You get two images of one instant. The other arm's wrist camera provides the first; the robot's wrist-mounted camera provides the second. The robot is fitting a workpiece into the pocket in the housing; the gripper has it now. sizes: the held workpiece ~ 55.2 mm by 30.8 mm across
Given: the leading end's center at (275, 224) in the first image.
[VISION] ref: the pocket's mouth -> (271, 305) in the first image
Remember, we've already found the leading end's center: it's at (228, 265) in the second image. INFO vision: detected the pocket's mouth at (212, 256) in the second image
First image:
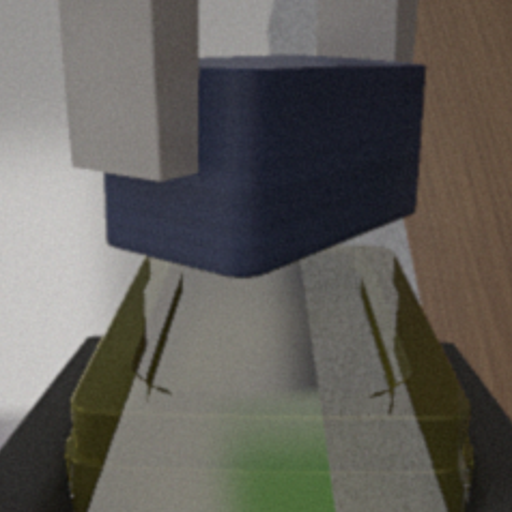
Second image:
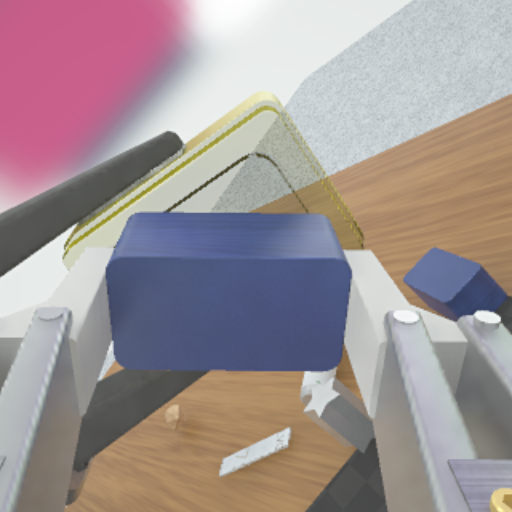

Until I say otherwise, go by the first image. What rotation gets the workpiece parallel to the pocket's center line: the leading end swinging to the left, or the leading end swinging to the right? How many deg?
0°
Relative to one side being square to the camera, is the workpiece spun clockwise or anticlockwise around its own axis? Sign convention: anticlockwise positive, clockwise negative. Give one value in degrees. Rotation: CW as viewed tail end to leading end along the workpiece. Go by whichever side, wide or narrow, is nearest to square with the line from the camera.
-35
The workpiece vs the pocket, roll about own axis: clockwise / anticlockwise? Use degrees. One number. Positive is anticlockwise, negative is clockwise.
-36
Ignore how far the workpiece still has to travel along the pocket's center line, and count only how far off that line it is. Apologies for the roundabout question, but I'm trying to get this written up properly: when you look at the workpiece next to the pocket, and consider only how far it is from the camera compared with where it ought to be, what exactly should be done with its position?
Move it closer to the camera
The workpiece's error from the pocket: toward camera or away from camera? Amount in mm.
Away from camera, 6 mm.
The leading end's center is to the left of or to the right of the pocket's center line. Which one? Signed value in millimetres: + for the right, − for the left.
0
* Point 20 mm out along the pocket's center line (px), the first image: (274, 191)
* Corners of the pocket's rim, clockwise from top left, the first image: (185, 252), (358, 255), (404, 387), (138, 382)
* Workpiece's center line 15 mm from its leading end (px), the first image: (277, 138)
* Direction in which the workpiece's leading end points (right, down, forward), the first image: [-0.03, 0.91, 0.40]
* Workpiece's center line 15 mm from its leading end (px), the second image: (228, 290)
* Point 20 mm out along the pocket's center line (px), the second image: (210, 287)
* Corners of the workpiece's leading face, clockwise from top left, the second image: (125, 211), (333, 213), (323, 314), (133, 312)
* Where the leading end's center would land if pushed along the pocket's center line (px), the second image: (229, 246)
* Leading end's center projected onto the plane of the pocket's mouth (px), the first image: (273, 293)
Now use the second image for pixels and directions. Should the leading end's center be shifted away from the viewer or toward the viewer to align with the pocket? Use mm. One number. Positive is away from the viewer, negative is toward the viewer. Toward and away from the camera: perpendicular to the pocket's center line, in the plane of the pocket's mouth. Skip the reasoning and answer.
3
